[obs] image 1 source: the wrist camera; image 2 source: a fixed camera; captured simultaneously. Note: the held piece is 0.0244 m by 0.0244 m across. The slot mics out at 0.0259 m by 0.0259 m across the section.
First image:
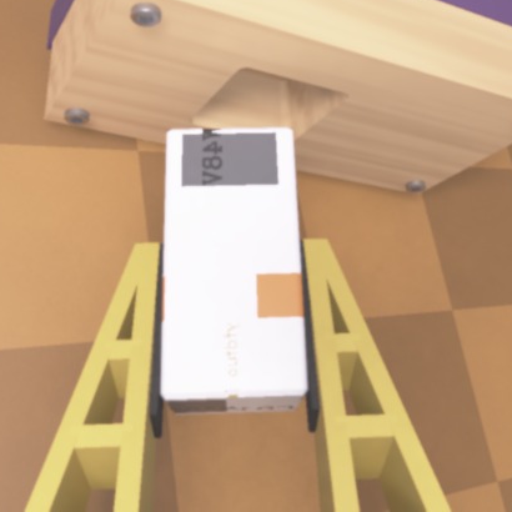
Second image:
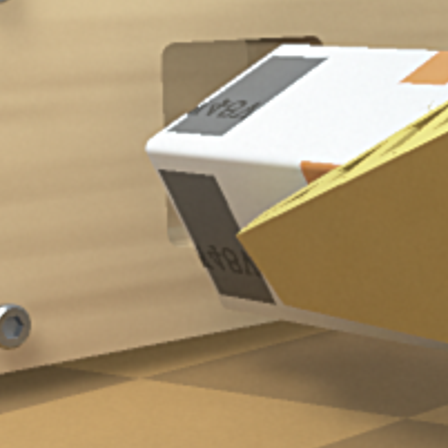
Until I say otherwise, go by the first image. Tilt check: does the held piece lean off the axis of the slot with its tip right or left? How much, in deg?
0°
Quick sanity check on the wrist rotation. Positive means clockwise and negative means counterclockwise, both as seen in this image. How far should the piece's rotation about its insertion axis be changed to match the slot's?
27°
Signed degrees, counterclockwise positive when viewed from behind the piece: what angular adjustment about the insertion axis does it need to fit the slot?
-27
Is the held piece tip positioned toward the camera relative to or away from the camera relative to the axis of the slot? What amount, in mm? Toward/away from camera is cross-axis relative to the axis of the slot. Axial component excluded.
toward, 0.5 mm
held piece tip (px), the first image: (230, 153)
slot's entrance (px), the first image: (267, 109)
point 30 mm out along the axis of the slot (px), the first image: (273, 243)
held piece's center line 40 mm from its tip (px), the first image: (233, 350)
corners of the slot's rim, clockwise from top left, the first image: (241, 65), (352, 94), (288, 144), (187, 122)
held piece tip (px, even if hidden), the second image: (253, 175)
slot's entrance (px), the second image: (248, 138)
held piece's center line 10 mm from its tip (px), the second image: (304, 181)
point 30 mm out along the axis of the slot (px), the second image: (403, 150)
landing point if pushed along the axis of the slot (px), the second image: (202, 170)
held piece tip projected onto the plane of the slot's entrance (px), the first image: (229, 109)
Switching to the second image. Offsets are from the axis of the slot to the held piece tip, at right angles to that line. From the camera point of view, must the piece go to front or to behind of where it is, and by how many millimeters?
To behind, 6.6 mm
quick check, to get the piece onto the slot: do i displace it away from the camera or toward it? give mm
away from the camera, 6.6 mm
